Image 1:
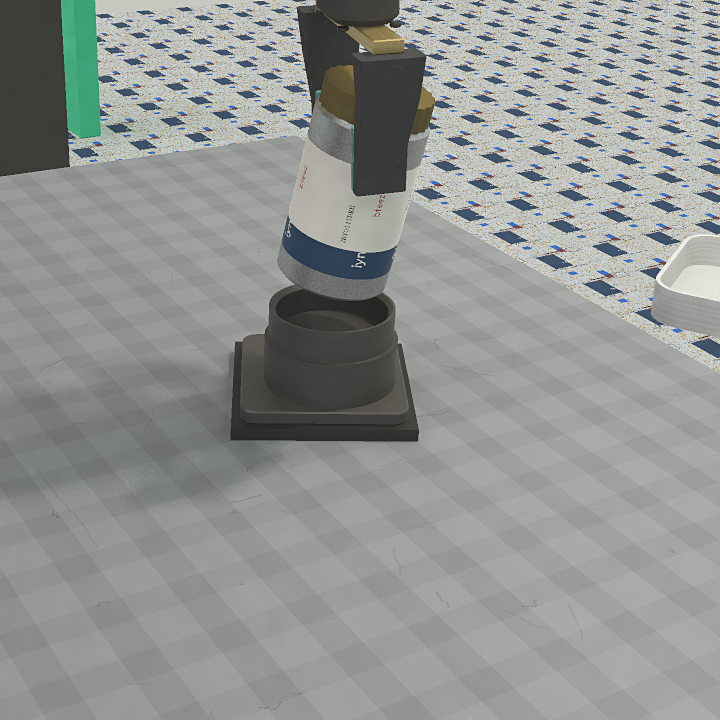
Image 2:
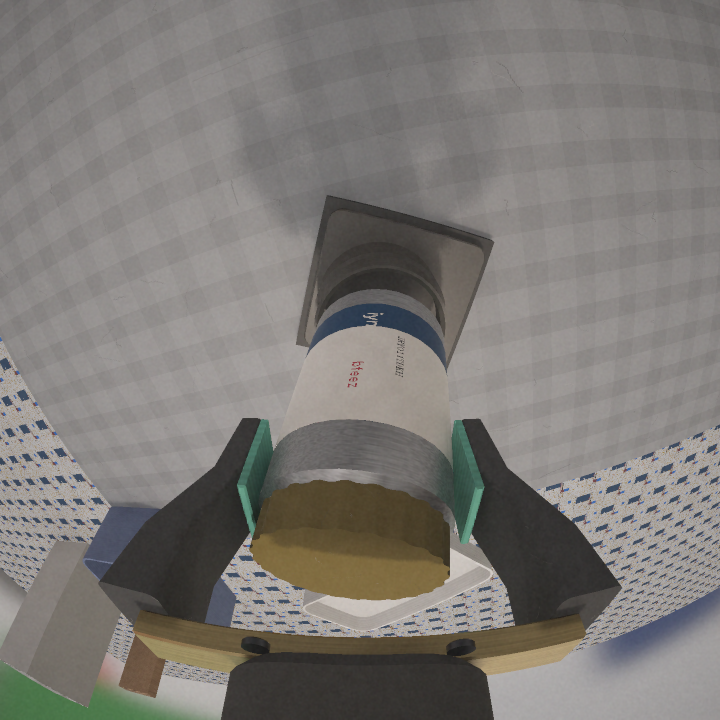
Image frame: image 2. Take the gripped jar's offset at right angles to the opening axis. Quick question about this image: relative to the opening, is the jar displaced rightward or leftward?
It's displaced leftward.

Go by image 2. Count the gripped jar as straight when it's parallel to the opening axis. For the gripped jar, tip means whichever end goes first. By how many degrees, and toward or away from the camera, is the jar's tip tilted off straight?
10 degrees, toward the camera.

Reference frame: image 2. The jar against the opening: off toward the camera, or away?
toward the camera

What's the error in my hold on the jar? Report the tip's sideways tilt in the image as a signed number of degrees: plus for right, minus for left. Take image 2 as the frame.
7°
